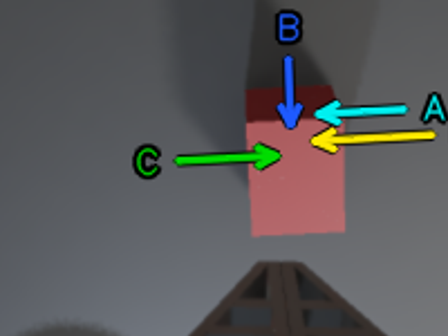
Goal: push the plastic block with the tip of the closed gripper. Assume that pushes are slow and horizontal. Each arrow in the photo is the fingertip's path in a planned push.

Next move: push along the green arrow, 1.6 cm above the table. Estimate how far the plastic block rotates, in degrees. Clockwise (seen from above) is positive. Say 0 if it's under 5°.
0

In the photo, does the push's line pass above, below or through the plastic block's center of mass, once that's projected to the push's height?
Through it

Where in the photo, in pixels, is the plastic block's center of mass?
(293, 158)

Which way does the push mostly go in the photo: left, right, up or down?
right
